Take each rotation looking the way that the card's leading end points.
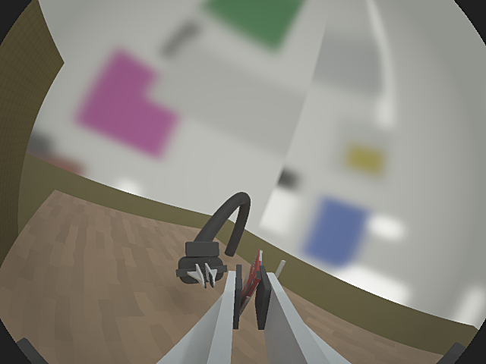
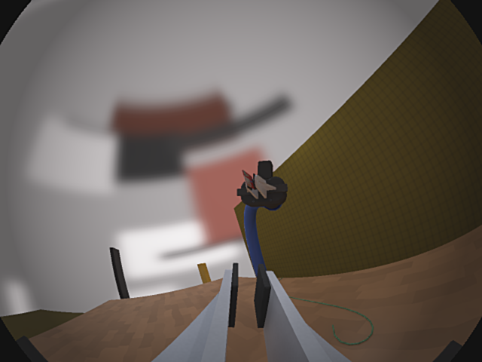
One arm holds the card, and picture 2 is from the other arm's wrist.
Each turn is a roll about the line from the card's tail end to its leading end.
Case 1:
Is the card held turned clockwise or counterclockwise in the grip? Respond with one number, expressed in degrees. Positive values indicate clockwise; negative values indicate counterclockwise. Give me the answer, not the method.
+17.3
